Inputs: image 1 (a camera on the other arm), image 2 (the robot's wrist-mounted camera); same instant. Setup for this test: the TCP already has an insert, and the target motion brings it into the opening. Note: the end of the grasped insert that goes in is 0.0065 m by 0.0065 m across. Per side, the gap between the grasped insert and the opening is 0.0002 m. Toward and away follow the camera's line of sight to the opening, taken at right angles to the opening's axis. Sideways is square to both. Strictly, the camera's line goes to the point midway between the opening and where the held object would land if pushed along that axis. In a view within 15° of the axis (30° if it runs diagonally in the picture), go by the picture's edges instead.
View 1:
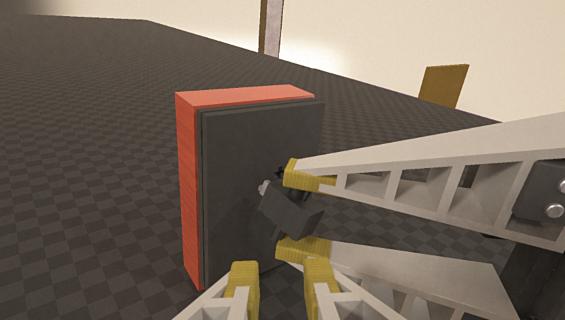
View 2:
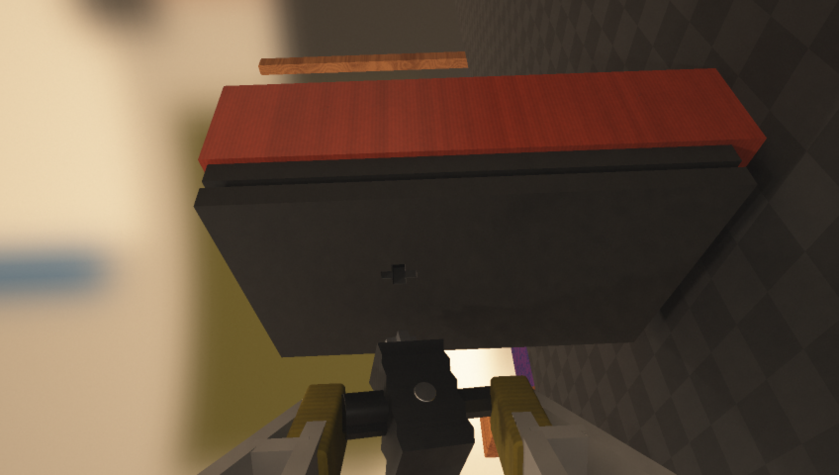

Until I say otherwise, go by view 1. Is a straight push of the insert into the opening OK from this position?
No. Swing the insert's tail end 16.8° to the near side, pivoting on its tip. Roll it 13.7° counterclockwise, as seen from its tail end. Shift the insert 9 mm toward the top of the picture and 10 mm to the far side. Then guide it straight in.
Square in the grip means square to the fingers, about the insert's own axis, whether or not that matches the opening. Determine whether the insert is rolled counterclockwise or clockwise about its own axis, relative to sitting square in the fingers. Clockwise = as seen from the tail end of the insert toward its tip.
clockwise
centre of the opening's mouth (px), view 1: [280, 173]
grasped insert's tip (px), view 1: [263, 186]
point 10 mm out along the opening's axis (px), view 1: [293, 183]
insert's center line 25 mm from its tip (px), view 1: [307, 222]
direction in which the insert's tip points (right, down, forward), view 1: [-0.70, -0.52, 0.48]
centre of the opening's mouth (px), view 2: [398, 274]
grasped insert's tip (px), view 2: [400, 339]
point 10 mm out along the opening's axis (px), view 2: [399, 320]
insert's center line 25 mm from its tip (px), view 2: [429, 453]
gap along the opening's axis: 7 mm
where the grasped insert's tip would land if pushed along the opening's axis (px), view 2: [399, 309]
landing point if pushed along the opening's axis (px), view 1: [254, 178]
